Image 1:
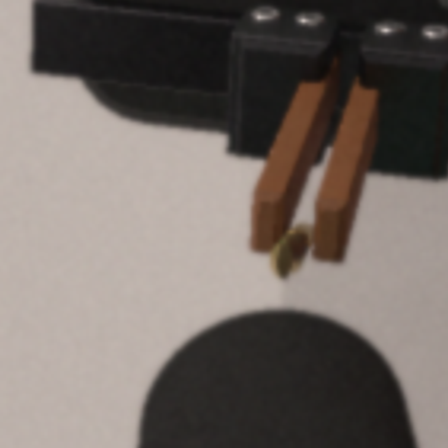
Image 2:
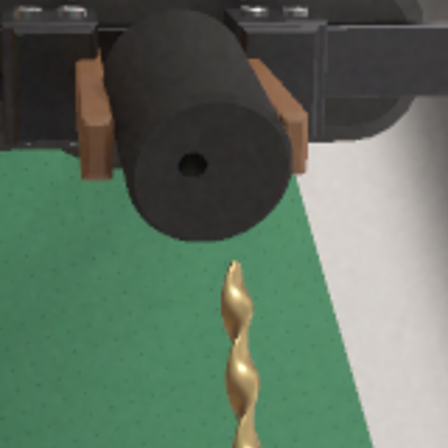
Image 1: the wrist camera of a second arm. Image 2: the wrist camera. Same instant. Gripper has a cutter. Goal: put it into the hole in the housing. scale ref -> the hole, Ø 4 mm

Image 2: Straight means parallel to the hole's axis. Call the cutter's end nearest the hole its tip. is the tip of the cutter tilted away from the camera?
no
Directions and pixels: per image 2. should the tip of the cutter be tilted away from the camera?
yes
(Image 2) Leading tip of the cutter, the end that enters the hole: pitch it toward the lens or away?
Away
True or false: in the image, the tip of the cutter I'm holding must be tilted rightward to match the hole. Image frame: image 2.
False
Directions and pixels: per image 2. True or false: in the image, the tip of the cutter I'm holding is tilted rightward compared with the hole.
True
